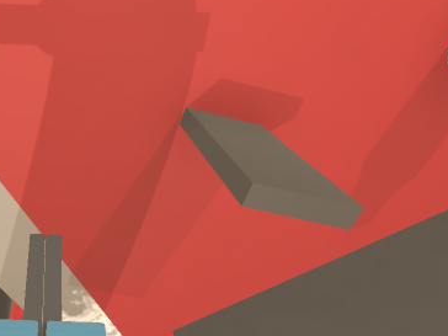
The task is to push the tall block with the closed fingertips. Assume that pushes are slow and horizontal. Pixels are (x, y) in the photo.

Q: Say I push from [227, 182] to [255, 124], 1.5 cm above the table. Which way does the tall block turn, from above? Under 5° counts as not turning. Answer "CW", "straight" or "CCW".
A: CCW
